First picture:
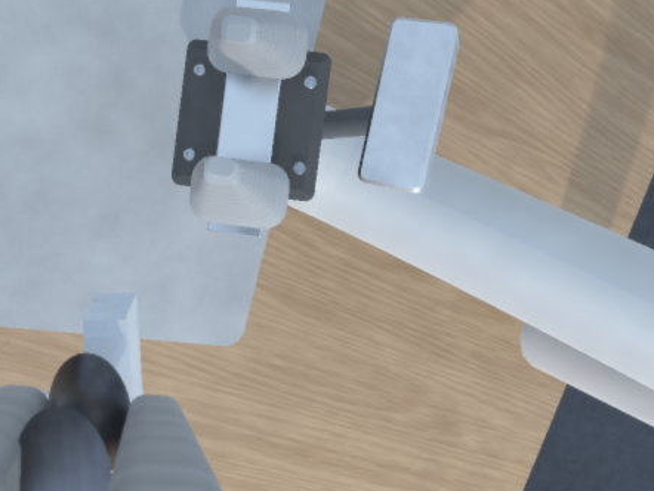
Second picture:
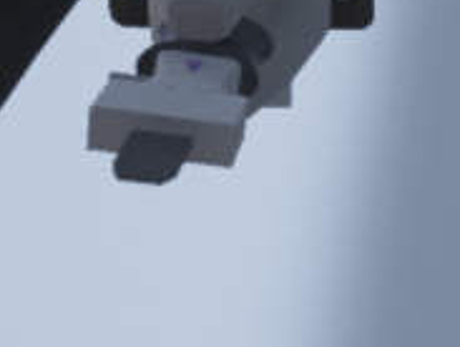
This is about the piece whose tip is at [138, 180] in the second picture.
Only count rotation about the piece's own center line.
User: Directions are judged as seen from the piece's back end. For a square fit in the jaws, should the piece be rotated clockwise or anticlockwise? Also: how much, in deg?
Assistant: clockwise, 7°
